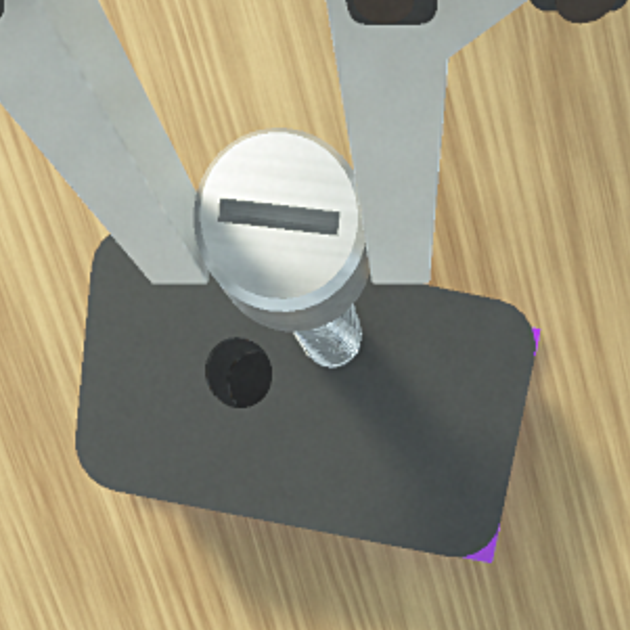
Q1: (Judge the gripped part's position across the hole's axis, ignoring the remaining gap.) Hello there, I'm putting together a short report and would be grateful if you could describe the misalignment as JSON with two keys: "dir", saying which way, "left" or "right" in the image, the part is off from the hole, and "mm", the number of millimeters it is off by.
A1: {"dir": "right", "mm": 19.1}
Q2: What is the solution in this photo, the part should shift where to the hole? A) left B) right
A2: A
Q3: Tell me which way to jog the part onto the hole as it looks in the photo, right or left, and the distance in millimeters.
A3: Left, 19.1 millimeters
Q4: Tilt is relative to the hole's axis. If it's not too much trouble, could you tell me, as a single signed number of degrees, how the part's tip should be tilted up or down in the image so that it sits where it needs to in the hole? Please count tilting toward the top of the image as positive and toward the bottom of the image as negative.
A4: +6°
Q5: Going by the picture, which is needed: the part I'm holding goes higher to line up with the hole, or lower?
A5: lower
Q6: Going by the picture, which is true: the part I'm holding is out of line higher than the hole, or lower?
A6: higher
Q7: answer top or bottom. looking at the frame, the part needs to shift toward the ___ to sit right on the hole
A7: bottom
